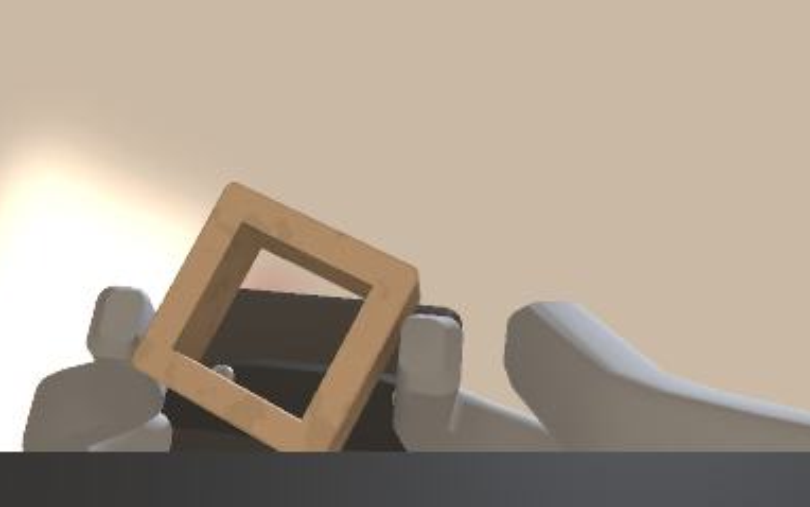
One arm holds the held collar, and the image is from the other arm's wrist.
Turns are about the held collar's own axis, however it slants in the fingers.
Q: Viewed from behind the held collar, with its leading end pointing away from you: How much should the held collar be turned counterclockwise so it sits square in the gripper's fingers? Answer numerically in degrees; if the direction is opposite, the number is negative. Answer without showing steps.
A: -22

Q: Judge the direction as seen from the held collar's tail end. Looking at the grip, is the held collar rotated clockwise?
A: no

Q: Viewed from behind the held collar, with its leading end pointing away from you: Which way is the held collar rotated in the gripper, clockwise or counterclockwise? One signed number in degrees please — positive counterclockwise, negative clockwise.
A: 22

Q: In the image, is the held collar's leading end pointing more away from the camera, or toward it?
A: toward
